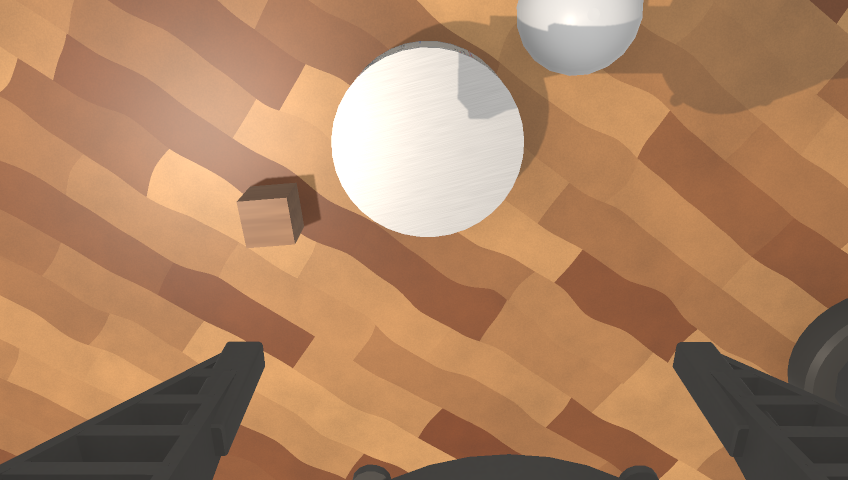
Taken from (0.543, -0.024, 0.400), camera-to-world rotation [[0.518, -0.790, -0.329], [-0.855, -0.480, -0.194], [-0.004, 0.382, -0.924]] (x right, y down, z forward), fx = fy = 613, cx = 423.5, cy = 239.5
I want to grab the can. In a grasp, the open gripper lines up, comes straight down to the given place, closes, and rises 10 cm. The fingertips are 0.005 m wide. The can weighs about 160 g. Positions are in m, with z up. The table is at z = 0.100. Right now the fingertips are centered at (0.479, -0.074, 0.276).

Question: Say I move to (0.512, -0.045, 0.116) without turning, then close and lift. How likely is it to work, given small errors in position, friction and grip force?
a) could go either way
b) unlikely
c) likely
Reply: a
